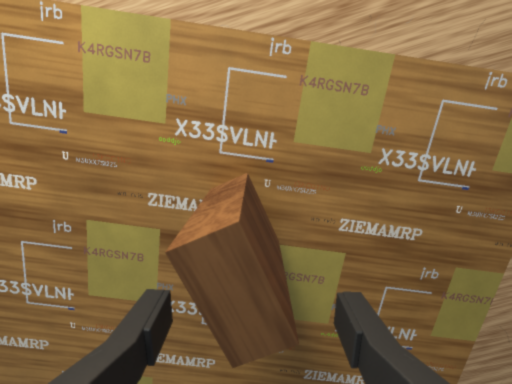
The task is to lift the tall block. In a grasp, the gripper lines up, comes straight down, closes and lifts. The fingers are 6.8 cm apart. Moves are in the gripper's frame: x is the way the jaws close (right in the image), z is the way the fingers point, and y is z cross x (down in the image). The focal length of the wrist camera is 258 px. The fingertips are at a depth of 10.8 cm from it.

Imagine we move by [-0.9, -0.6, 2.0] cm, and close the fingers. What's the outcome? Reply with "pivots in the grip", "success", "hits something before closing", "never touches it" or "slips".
success

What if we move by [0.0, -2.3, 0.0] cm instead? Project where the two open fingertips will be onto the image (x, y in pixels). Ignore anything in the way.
[168, 255] and [340, 257]

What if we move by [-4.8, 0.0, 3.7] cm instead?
[107, 259] and [229, 260]

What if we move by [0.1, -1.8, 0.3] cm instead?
[173, 262] and [338, 264]

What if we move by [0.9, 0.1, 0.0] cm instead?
[194, 308] and [356, 310]
